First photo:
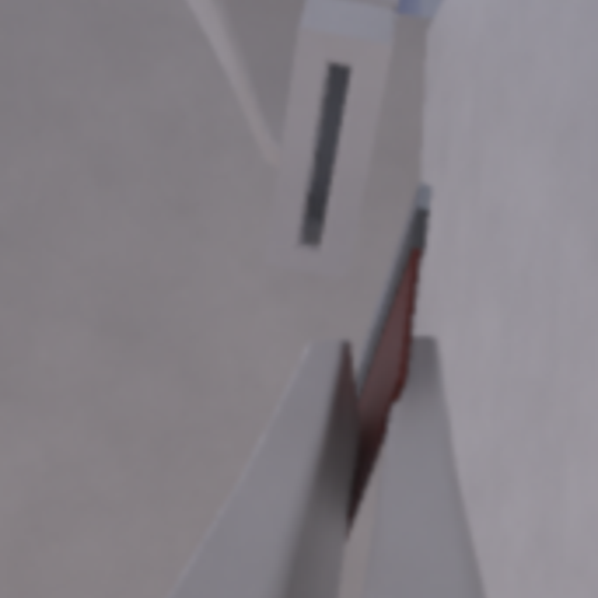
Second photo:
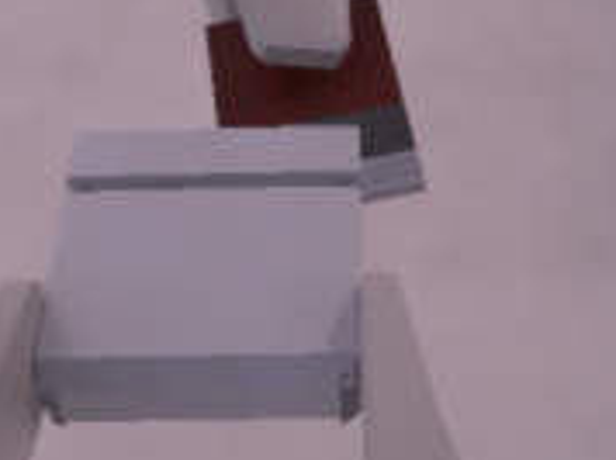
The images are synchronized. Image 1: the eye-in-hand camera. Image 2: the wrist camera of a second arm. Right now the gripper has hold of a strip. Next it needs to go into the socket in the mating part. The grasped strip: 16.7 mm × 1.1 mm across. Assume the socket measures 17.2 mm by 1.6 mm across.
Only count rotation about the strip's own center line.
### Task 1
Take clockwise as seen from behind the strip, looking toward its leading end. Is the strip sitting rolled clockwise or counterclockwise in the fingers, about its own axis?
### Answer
clockwise
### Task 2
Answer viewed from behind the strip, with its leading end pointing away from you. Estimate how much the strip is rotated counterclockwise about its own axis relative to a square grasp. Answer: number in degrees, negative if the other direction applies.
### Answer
-22
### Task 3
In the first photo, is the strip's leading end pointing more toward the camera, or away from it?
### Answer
away
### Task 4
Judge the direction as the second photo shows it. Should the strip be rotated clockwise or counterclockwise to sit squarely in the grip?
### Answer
clockwise
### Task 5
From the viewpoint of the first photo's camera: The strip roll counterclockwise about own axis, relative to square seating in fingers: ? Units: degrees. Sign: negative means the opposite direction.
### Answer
-22
